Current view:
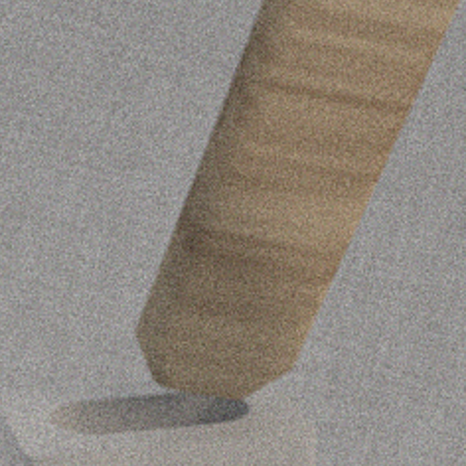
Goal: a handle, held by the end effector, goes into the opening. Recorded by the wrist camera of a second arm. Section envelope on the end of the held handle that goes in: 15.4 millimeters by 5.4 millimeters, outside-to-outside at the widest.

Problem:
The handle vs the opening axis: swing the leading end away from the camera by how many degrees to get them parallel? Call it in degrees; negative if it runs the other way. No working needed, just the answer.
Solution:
-8
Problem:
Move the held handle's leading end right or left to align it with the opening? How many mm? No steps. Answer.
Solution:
Left, 4.4 mm
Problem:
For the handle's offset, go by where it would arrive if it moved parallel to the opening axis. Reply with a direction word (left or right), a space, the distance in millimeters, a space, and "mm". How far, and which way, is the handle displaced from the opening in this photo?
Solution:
right 4.4 mm
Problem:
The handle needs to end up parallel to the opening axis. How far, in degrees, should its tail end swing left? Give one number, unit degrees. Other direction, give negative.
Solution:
18
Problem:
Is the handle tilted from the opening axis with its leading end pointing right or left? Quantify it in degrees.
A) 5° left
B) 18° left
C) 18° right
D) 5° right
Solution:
B
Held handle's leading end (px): (198, 385)
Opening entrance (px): (149, 412)
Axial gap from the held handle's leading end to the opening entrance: 2.5 mm
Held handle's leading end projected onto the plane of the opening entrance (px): (197, 410)
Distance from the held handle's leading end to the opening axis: 4.5 mm
